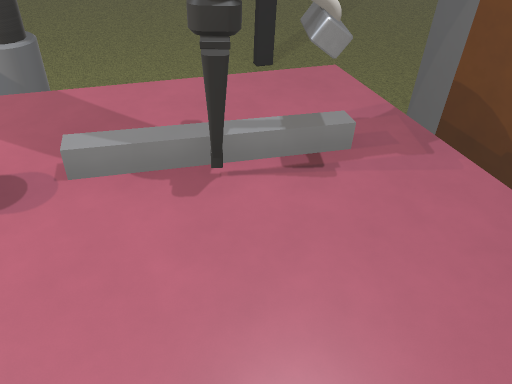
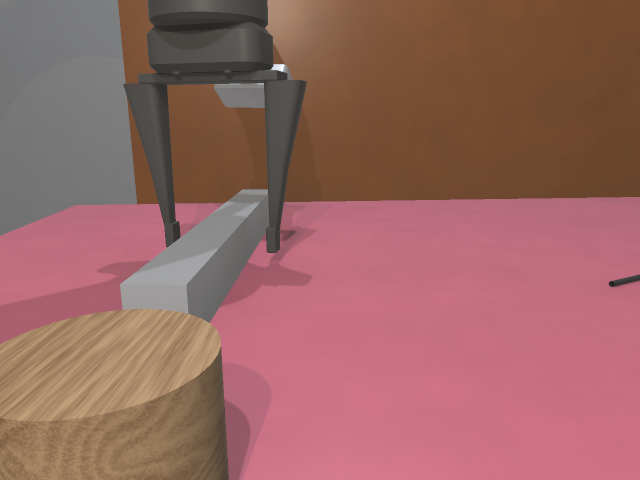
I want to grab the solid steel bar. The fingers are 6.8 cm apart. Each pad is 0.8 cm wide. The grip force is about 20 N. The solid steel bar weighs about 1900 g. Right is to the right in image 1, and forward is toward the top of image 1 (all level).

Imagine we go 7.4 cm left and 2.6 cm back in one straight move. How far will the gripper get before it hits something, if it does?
All the way
